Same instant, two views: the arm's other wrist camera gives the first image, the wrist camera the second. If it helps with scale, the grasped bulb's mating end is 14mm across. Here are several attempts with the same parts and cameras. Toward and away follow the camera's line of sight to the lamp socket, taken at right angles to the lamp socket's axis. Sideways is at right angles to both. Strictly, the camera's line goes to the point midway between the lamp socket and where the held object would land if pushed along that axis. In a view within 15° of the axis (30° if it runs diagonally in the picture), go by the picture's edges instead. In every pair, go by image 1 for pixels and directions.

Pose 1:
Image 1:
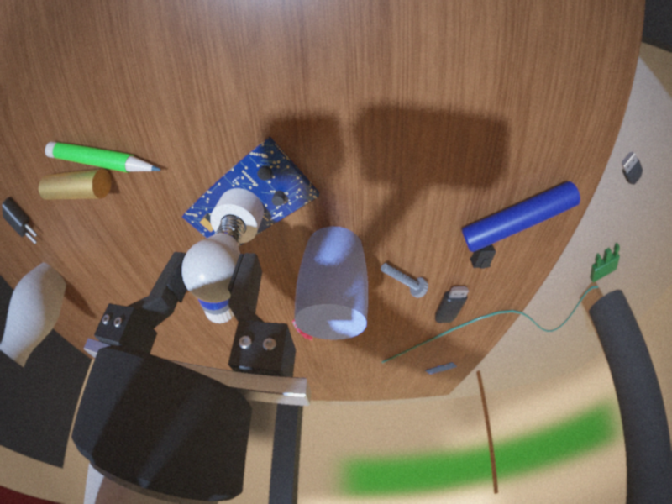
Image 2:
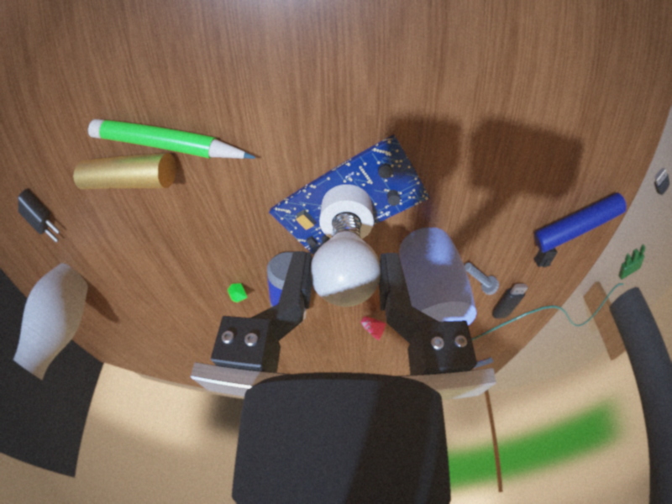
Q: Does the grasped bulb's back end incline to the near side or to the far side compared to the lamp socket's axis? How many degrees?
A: 0.0 degrees
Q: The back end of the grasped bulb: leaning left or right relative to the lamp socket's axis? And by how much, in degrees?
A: 0.0 degrees
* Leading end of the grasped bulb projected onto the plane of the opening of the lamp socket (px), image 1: [233, 225]

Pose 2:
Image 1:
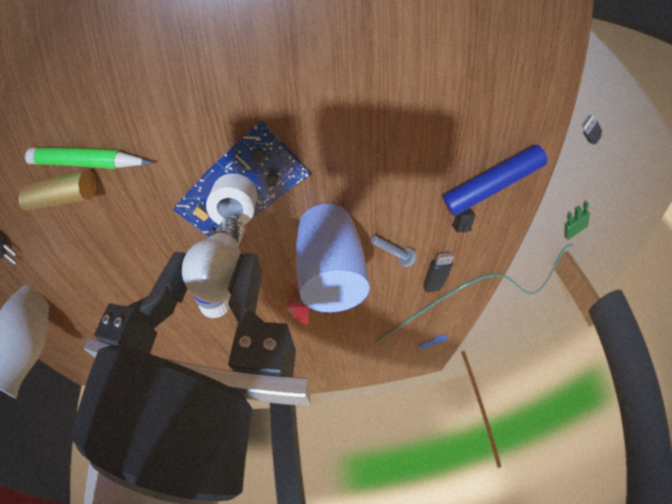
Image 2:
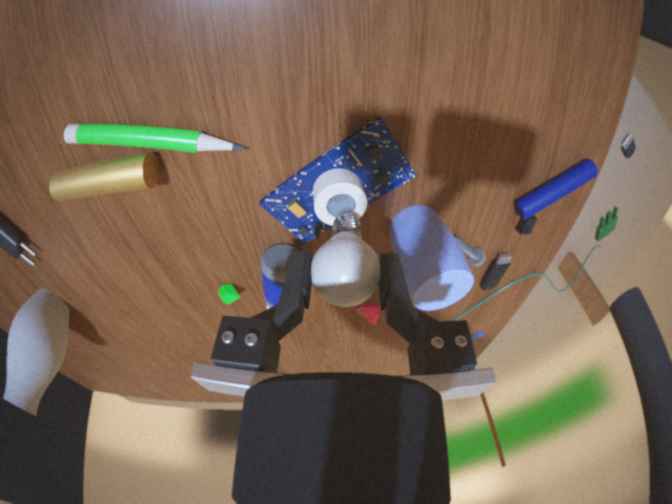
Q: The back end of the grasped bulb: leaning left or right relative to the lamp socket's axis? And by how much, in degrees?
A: 8.1 degrees left
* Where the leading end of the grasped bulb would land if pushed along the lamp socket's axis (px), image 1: [235, 216]

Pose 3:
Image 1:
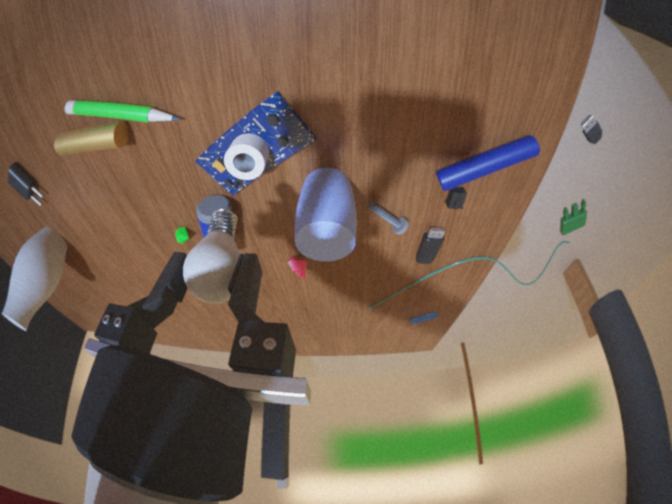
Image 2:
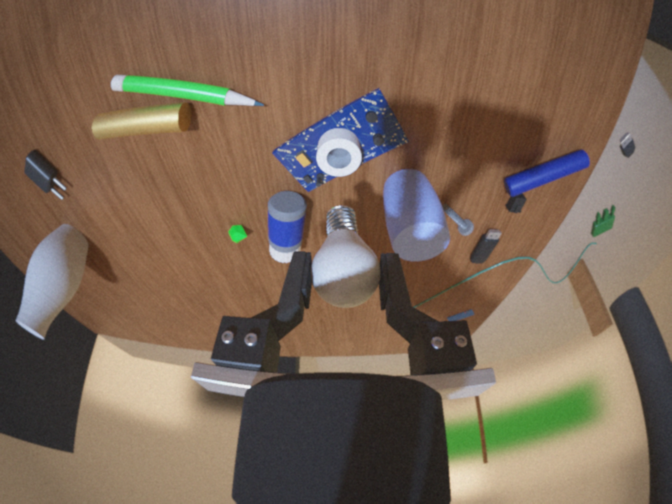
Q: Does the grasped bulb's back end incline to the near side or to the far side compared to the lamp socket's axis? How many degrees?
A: 5.3 degrees to the far side
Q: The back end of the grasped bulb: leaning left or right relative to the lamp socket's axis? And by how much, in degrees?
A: 7.3 degrees right
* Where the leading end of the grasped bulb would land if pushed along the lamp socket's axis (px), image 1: [246, 166]

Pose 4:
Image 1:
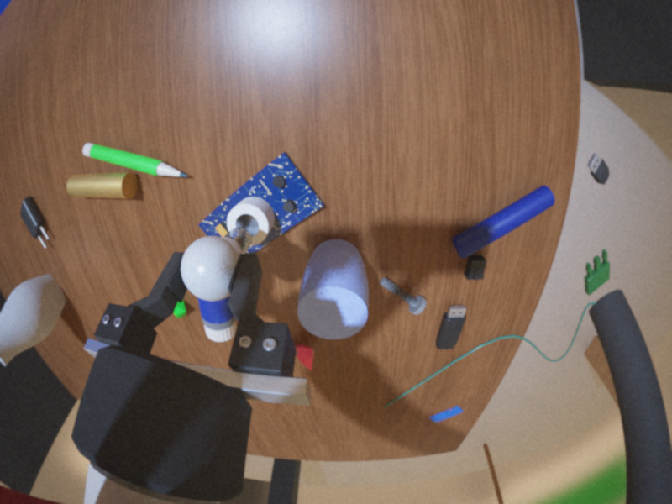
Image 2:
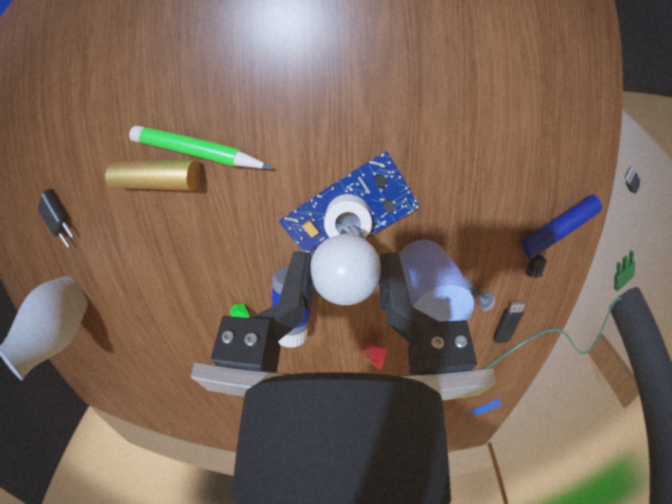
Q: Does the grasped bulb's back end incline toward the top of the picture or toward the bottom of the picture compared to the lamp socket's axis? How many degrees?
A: 0.8 degrees down
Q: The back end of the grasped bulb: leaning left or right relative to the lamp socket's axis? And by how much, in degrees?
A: 5.7 degrees left
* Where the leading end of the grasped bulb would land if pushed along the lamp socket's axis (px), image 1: [250, 226]

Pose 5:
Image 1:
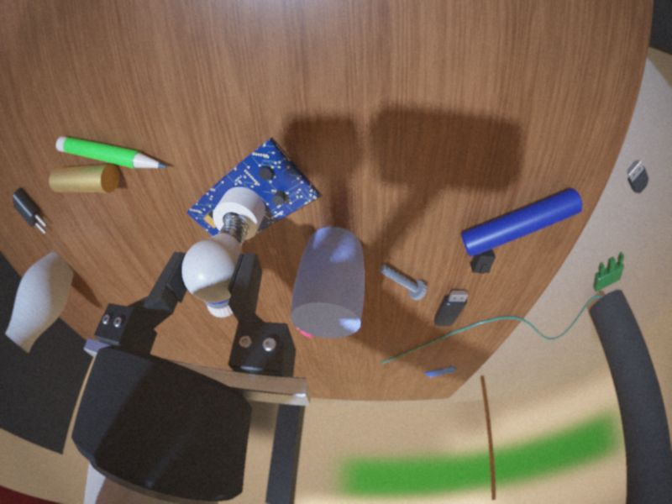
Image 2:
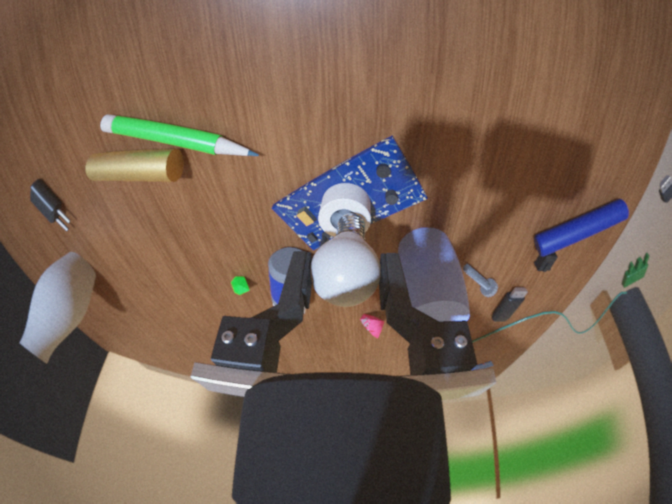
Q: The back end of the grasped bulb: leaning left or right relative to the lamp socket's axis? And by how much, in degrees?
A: 1.8 degrees left
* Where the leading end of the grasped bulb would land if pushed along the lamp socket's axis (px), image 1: [240, 220]

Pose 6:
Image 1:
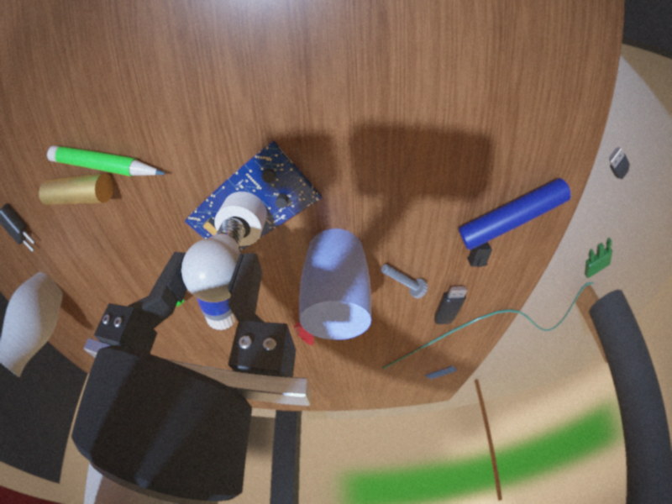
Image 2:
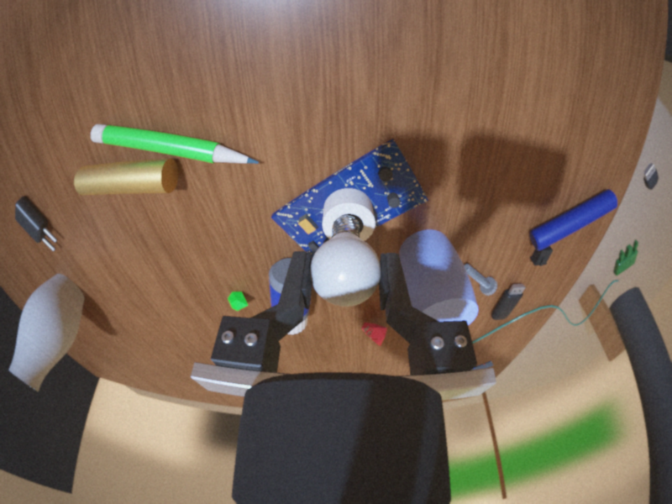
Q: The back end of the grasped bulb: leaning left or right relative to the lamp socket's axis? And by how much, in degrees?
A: 1.3 degrees left
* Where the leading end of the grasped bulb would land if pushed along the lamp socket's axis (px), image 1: [234, 225]
